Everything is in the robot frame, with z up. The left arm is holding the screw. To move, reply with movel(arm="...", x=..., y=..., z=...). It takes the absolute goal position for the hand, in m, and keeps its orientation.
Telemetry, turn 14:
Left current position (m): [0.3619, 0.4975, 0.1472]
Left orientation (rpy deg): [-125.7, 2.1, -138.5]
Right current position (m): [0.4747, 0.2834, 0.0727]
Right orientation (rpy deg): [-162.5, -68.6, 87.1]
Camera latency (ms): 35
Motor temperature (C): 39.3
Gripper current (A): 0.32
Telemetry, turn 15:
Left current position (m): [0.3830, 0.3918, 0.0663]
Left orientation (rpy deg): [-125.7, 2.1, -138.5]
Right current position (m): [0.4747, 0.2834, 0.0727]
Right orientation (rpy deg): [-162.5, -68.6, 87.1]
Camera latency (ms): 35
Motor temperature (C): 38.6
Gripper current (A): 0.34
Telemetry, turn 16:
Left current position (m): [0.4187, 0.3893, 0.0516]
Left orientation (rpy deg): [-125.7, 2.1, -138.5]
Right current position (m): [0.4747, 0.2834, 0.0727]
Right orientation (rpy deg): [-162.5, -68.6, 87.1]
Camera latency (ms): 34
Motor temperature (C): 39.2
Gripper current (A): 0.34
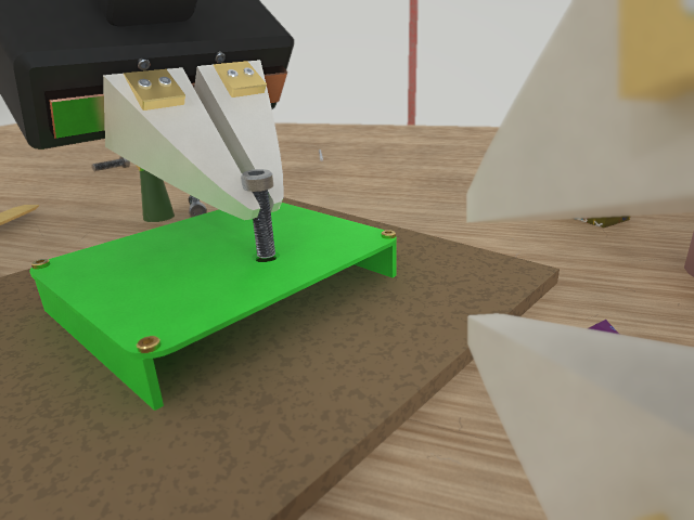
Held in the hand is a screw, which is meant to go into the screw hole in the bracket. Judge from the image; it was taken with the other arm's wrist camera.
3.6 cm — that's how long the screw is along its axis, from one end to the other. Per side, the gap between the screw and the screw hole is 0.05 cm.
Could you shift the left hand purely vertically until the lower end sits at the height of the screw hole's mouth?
movel(arm="left", x=0.4187, y=0.3893, z=0.0497)
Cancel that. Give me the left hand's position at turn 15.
[0.3830, 0.3918, 0.0663]
